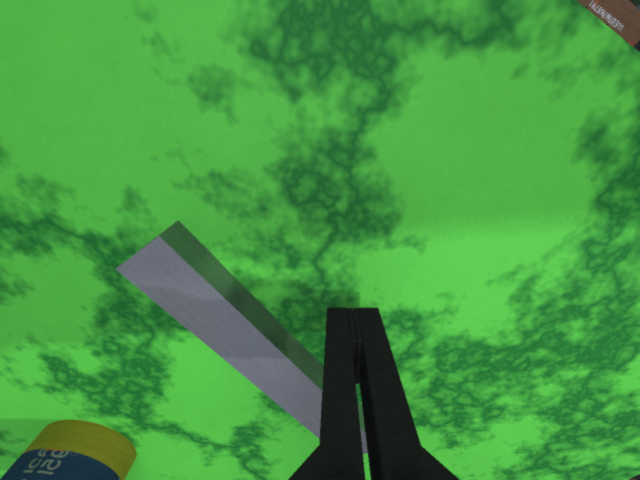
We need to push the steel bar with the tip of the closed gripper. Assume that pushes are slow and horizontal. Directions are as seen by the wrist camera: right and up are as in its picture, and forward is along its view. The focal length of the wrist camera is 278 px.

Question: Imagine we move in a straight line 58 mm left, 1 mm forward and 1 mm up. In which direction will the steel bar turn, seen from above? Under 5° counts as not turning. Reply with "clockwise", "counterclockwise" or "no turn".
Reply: counterclockwise

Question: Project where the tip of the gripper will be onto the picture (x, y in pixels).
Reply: (208, 325)

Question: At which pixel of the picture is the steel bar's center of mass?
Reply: (277, 363)

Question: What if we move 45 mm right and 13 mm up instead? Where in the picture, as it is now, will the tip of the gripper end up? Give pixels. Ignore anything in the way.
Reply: (463, 297)

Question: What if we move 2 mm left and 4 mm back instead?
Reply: (347, 332)

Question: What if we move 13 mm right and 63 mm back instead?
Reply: (466, 444)
